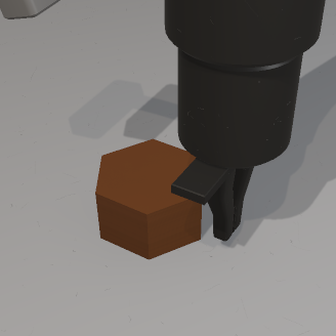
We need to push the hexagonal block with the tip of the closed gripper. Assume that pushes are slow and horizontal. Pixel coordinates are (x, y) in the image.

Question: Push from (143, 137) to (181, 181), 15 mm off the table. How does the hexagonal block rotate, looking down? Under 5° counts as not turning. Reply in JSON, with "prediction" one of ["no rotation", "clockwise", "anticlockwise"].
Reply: {"prediction": "clockwise"}
